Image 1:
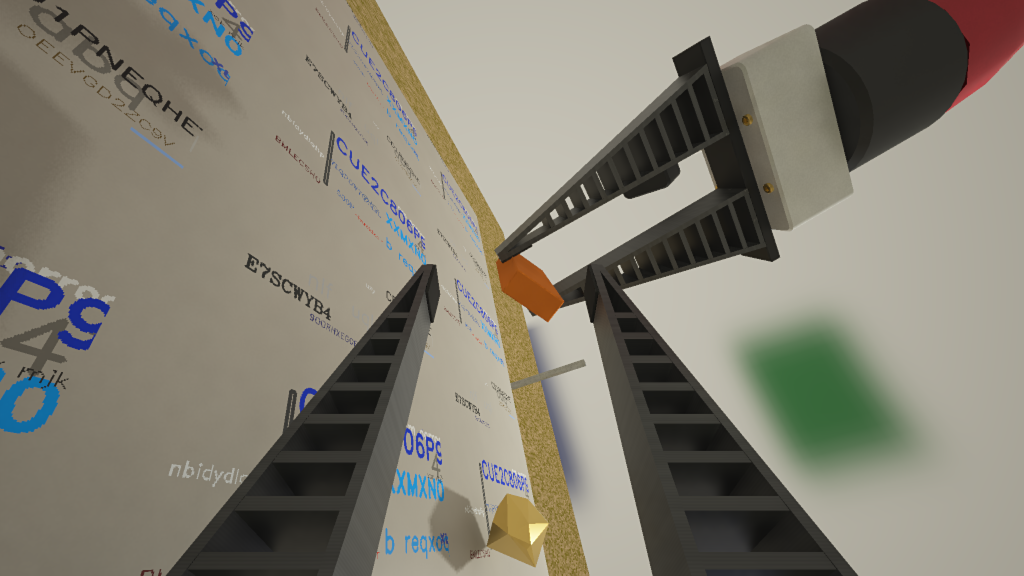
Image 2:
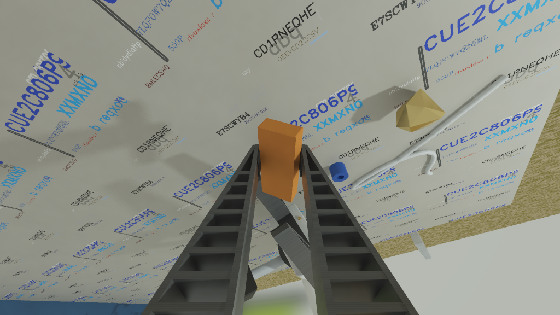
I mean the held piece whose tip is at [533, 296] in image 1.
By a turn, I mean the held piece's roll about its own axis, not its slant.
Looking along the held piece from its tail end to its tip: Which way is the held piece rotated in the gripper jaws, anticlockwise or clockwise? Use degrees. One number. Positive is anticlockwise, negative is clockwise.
-25

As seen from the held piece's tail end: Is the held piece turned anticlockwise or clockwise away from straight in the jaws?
Clockwise

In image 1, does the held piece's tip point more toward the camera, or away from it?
Toward

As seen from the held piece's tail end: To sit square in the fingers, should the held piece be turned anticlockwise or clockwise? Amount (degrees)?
Anticlockwise, 25 deg
